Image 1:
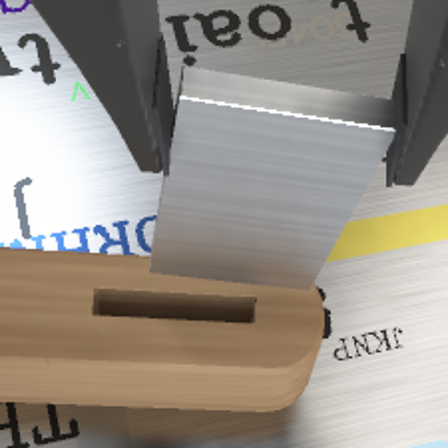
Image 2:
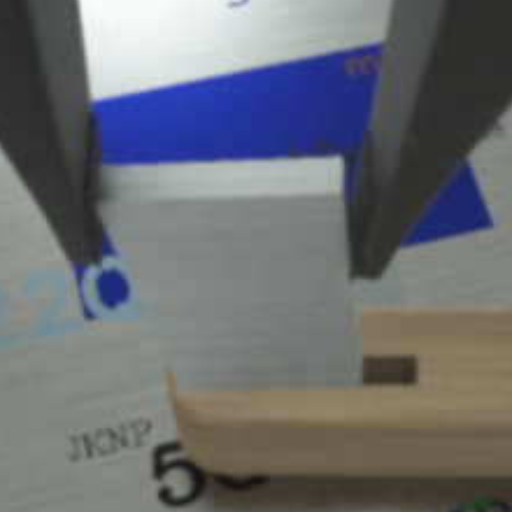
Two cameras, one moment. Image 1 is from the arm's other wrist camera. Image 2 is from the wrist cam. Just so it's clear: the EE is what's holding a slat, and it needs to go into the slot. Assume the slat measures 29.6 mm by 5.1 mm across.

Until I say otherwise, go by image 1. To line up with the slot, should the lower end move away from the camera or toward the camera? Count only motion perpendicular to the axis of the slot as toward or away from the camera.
Toward

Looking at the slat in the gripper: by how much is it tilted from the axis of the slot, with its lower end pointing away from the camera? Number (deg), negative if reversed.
0

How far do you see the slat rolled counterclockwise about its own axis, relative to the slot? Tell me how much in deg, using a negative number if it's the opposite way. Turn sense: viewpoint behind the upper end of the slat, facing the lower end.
0

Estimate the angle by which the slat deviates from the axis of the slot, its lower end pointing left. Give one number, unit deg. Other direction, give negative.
+6

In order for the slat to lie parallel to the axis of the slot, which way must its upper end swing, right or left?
Left
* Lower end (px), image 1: (231, 269)
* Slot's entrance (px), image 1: (175, 305)
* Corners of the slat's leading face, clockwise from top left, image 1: (151, 247), (309, 266), (309, 291), (148, 273)
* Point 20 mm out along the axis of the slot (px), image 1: (173, 260)
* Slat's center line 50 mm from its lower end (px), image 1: (283, 123)
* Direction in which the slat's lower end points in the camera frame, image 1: [-0.27, 0.36, 0.90]
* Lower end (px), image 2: (272, 376)
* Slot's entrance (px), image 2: (330, 369)
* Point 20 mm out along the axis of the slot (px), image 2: (336, 315)
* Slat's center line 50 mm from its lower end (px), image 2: (226, 208)
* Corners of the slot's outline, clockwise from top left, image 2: (244, 354), (417, 355), (418, 384), (243, 383)
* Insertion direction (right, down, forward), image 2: [-0.04, 0.36, 0.93]
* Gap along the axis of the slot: 7 mm
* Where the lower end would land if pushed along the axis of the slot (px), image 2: (272, 394)
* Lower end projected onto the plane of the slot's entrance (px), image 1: (230, 285)

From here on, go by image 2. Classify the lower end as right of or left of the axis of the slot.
Left
